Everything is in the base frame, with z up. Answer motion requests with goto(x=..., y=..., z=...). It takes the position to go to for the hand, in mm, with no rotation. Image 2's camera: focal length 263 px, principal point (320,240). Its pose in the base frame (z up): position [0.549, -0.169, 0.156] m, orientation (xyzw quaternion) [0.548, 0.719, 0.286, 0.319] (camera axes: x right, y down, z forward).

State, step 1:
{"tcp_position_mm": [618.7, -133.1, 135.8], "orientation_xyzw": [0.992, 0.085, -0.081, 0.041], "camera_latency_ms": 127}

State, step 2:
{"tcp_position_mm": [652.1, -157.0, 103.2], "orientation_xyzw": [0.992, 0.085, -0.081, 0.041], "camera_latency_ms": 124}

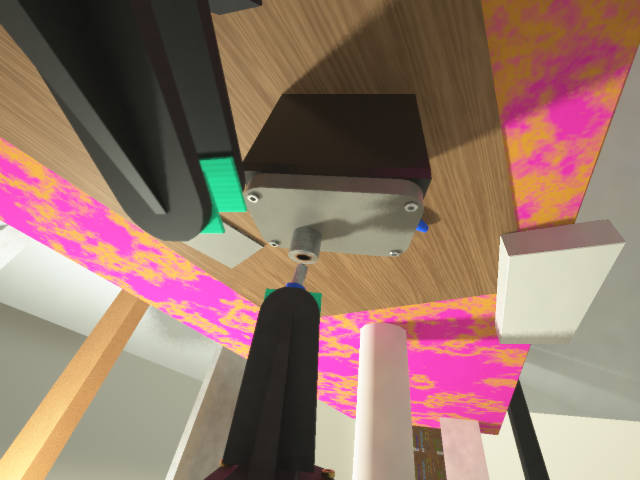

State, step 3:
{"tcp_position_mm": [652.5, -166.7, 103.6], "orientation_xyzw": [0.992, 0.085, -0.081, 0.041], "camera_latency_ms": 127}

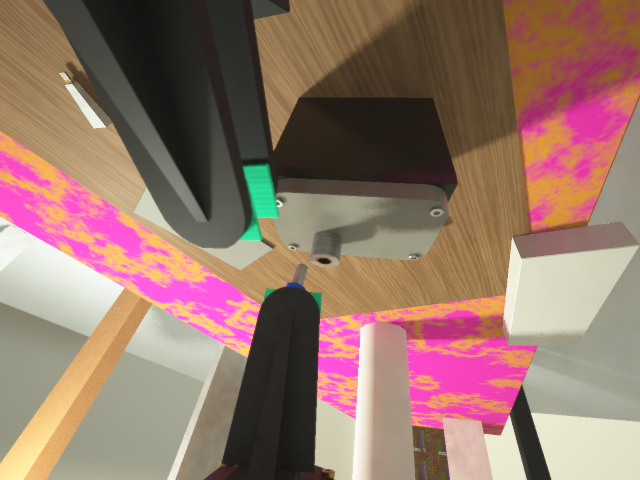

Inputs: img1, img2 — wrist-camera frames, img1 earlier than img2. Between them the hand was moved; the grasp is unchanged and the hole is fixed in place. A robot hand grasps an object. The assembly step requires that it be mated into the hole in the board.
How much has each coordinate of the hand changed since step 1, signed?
[33.8, -33.6, -32.2]
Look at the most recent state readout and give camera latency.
127 ms
